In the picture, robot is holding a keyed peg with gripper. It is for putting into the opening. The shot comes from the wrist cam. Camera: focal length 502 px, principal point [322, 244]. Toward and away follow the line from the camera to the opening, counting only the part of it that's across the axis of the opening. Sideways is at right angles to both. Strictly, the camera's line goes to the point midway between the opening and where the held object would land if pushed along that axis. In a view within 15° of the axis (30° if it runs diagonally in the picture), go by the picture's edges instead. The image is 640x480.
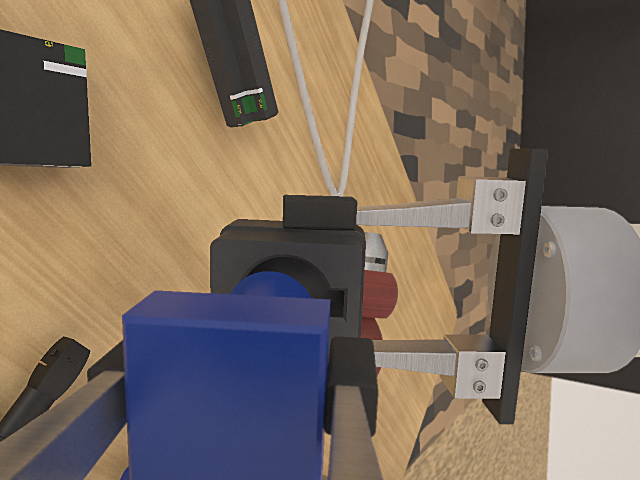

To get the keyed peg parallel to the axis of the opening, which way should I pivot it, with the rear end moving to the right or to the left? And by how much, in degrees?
0°

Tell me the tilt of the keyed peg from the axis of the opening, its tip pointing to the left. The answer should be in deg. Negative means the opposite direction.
0

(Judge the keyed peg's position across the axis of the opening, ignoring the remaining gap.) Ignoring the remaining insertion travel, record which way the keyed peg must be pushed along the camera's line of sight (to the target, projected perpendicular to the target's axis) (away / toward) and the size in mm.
Toward, 2.4 mm

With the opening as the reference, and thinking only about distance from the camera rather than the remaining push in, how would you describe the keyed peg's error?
Further from the camera than the target

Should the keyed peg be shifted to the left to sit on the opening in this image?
No

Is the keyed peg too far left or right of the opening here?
left

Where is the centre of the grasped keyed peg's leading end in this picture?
[270, 314]

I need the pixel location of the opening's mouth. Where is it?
[284, 302]

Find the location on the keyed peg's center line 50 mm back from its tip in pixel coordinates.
[227, 406]

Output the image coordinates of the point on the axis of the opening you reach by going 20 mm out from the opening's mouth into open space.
[273, 326]

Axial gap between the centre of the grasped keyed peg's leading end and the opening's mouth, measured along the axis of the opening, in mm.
7.7 mm

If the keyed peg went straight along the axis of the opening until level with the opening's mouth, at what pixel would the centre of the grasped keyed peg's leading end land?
[274, 306]
